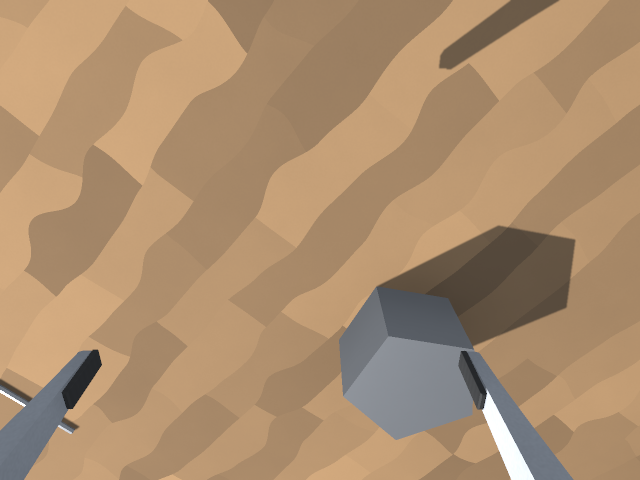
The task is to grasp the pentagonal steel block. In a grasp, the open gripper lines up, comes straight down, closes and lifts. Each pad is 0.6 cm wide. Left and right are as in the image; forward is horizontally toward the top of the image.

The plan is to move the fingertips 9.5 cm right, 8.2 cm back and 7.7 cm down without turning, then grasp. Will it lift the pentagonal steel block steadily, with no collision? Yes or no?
No

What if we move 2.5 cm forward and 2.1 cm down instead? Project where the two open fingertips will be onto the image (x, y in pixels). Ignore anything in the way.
(114, 247) and (450, 249)

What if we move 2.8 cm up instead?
(46, 435) and (494, 436)

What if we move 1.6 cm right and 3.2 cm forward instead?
(136, 256) and (536, 258)

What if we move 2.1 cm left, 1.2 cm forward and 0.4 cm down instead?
(22, 313) and (385, 315)
